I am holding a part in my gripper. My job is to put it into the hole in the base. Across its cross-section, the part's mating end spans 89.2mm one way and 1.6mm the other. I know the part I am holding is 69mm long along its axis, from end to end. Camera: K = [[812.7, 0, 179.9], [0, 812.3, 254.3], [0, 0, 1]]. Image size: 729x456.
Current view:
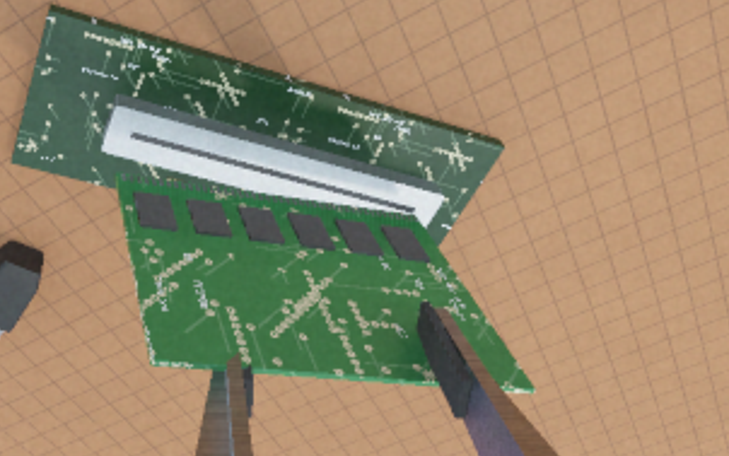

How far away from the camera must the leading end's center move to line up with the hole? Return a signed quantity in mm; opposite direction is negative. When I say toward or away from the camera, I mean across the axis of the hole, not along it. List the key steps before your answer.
Leading end at [273, 196], hole at [279, 174]
Gap along the axis ≈ 13.8 mm
Pushed straight in, it lands at [266, 169]
Its miss has a component of 8.4 px nearer to the camera
Scale that way ≈ 2.87 px/mm
Offset = 8.4 / 2.87 = 2.9 mm
=> 2.9
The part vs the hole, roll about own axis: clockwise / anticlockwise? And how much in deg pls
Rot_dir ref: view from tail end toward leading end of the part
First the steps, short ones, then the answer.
Across its leading end, its midline runs from [123, 175] to [407, 215]
Matched to the hole, that would run from [125, 166] to [403, 223]
So it's rolled about 4° anticlockwise
=> Anticlockwise, 4 deg
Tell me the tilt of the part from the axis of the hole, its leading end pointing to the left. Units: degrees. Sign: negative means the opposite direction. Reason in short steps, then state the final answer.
Leading end at [273, 196]
50 mm back along its center line: [328, 317]
If it were straight, that would be at [304, 321]
The difference has a component of 24.7 px to the right
At about 4.45 px/mm, that's 24.7 / 4.45 = 5.6 mm
Its tail end leans asin(5.6 / 50) = 6° that way, so its leading end points to the left
=> 6
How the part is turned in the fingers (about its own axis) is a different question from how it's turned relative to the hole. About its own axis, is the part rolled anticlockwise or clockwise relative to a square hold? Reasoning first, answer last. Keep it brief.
Across its leading end, its midline runs from [123, 175] to [407, 215]
Square in the fingers, that would run from [119, 211] to [419, 183]
So it's rolled about 15° clockwise
=> Clockwise
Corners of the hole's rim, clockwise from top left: [138, 133], [411, 206], [407, 212], [135, 139]
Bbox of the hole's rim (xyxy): [135, 133, 411, 212]
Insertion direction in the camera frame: [-0.05, -0.62, 0.78]
